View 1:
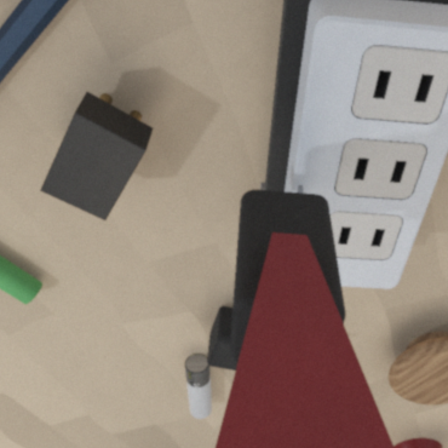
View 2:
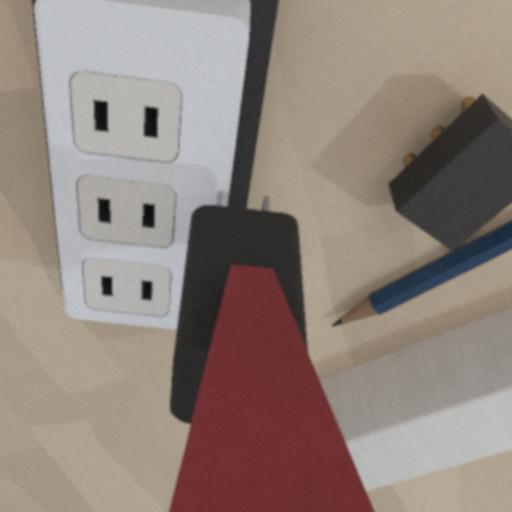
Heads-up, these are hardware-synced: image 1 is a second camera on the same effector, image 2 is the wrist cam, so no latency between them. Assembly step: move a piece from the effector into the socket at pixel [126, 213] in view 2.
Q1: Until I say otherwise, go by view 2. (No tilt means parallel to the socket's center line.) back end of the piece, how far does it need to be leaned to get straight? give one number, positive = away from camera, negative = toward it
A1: -2°
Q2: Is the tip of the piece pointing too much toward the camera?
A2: Yes
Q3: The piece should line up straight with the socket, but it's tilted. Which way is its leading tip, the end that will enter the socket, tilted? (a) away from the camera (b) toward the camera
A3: b
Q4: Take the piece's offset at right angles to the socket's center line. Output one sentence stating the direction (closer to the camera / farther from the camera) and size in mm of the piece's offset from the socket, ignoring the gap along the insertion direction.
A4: The piece is 12 mm closer to the camera.
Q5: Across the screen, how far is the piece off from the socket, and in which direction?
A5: 31 mm to the right
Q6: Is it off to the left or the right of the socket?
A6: right
